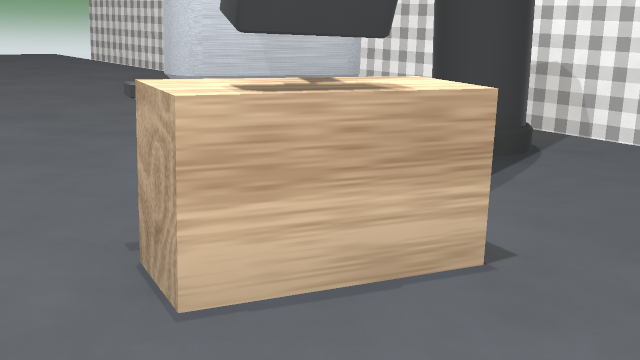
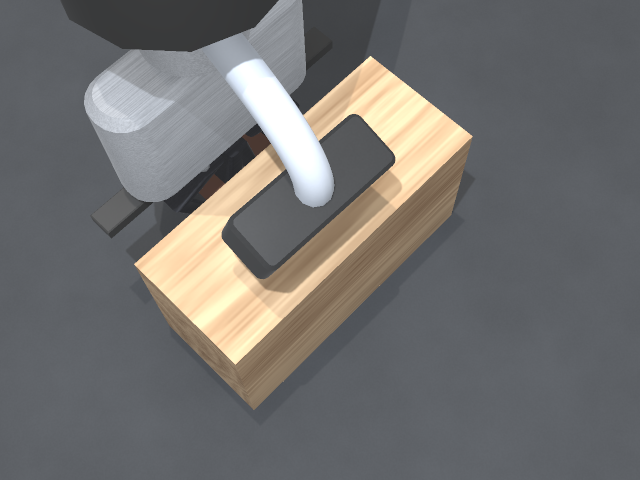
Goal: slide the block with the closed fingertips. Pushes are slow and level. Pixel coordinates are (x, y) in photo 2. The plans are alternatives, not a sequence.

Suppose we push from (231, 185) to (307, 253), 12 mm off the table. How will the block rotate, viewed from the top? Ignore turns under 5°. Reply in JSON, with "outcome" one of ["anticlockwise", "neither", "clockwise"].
{"outcome": "neither"}

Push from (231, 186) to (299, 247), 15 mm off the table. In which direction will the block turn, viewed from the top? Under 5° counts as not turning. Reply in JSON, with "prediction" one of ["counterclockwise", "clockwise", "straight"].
{"prediction": "straight"}

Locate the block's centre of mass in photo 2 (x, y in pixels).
(311, 236)

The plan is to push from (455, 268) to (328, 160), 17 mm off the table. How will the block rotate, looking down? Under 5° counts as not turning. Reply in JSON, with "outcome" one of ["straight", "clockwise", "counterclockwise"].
{"outcome": "counterclockwise"}

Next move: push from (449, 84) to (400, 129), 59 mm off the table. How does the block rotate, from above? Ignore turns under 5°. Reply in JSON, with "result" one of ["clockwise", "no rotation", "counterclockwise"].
{"result": "no rotation"}

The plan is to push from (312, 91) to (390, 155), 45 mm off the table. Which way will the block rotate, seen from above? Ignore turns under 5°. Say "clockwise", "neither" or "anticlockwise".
clockwise
